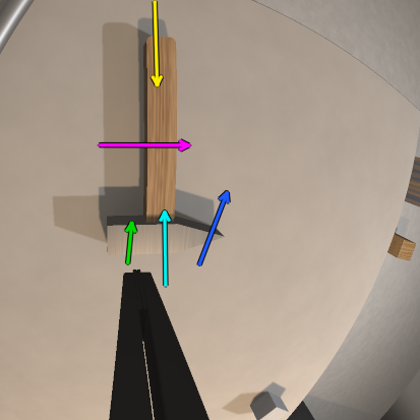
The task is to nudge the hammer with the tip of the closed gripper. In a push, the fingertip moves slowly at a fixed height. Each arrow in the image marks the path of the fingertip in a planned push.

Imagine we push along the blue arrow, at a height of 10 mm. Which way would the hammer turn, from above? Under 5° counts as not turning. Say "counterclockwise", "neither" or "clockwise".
counterclockwise
